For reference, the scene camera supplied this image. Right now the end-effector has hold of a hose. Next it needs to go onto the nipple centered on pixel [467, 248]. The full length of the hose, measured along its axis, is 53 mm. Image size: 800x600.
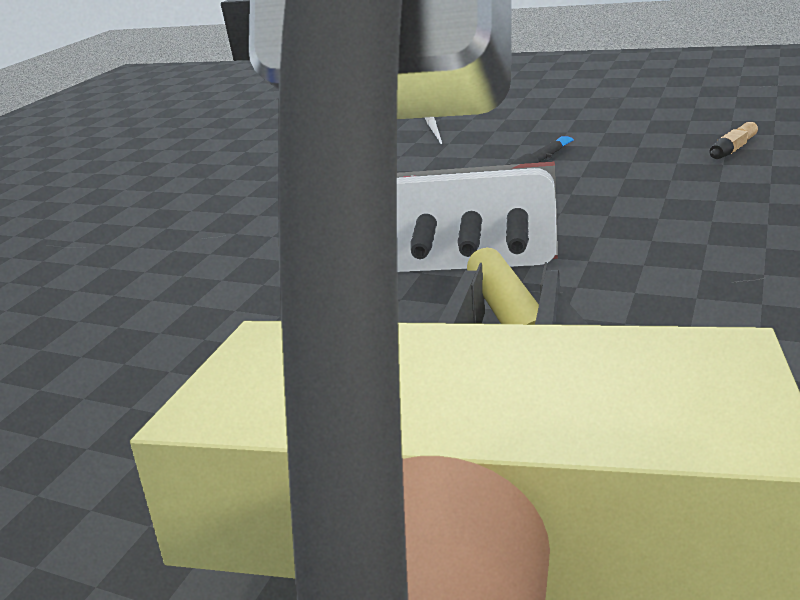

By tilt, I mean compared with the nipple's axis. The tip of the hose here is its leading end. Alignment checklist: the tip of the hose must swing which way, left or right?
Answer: right

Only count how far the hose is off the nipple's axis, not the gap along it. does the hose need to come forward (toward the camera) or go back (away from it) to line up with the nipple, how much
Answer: back, 8.3 mm

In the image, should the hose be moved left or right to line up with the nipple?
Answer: Left

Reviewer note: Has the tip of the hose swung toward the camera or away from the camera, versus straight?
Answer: The tip has swung 4° away from the camera.
